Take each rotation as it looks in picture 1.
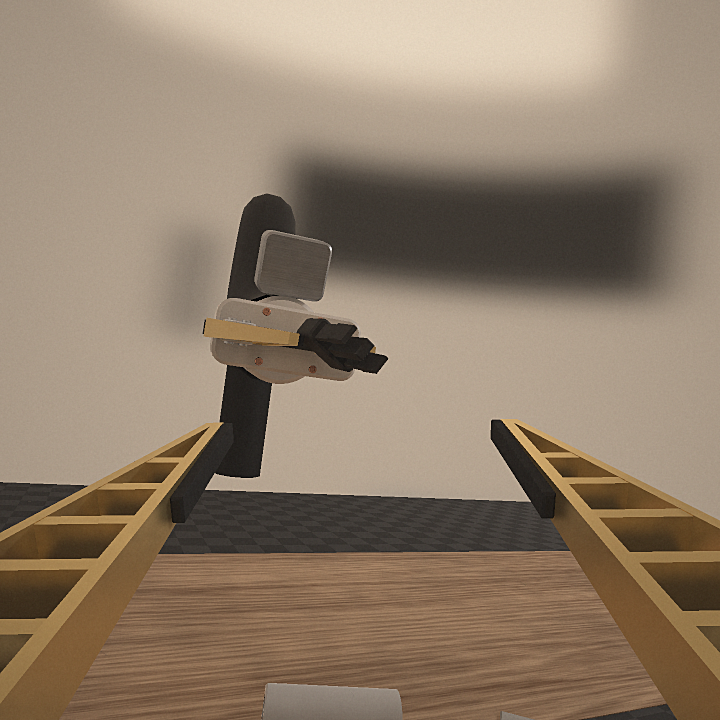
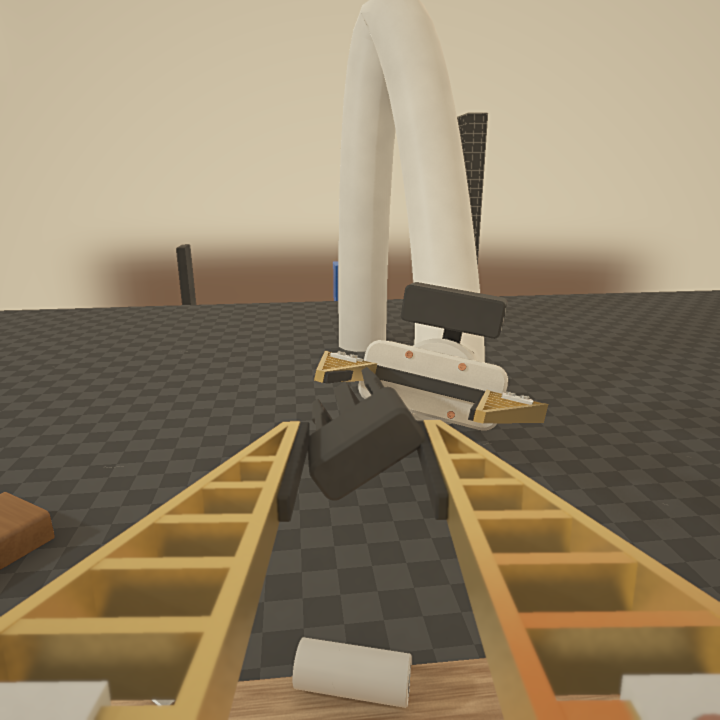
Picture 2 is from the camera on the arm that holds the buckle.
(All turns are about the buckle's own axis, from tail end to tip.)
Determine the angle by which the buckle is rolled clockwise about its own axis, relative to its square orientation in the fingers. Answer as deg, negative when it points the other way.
32
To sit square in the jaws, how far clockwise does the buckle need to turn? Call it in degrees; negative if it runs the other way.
-32
